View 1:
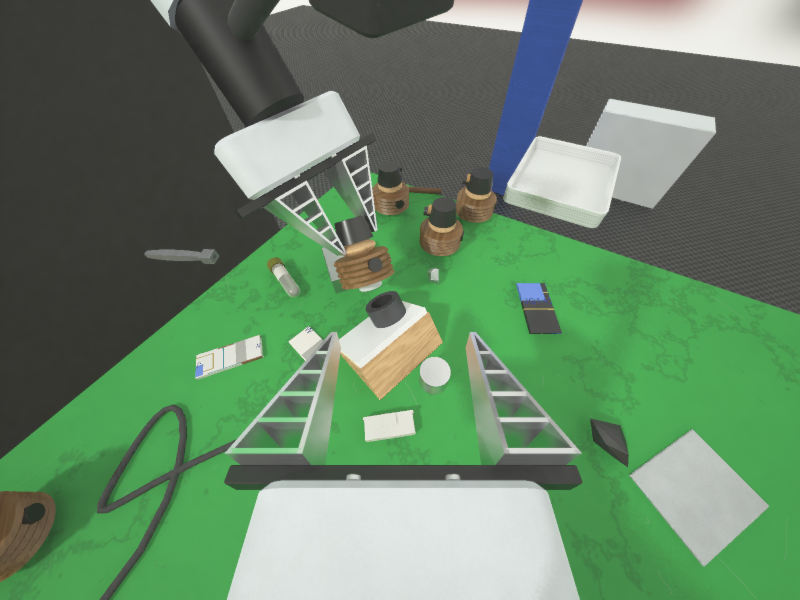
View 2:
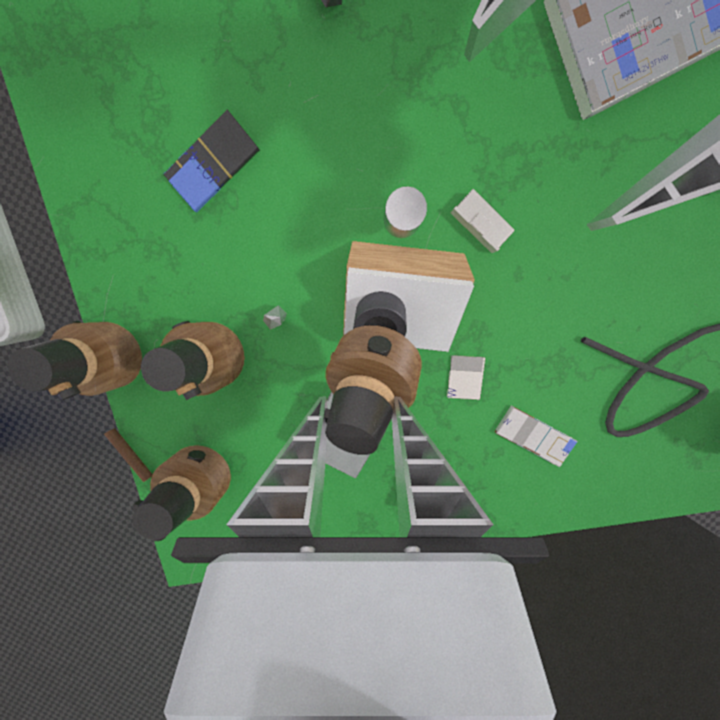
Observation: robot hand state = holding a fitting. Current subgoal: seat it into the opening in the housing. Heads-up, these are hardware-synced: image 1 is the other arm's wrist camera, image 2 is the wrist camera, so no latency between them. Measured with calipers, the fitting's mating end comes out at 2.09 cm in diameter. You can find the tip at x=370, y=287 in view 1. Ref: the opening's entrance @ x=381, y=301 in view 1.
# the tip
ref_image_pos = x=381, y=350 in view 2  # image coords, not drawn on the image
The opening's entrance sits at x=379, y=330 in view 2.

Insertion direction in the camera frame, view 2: [0.08, -0.69, 0.72]
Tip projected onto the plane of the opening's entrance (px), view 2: x=382, y=333
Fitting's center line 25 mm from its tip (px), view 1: x=362, y=260
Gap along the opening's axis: 16.2 mm

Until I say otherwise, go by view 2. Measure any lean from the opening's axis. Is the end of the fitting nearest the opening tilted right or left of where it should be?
right

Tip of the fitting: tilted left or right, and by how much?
Right by 11.6°

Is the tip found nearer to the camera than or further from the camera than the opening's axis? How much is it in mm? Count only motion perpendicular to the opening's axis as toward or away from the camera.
2.4 mm further

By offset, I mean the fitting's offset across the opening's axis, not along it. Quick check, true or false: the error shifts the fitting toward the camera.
False
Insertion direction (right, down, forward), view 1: [0.40, 0.81, 0.43]
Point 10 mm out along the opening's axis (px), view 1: x=376, y=292

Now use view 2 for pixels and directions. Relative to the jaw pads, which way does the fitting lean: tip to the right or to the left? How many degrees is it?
15.9° right
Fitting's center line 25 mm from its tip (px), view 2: x=370, y=381
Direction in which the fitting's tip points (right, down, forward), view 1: [0.26, 0.91, 0.32]
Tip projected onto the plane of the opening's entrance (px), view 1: x=378, y=301
